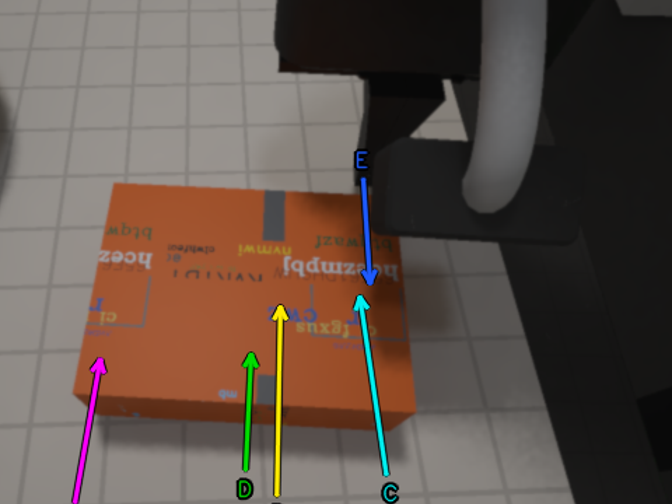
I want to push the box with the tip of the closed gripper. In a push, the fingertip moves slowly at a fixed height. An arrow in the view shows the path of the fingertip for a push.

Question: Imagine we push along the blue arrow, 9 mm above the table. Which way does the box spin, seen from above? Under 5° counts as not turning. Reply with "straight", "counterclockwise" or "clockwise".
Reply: clockwise

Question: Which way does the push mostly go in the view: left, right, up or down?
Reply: down

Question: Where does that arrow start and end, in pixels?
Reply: From (363, 179) to (370, 282)
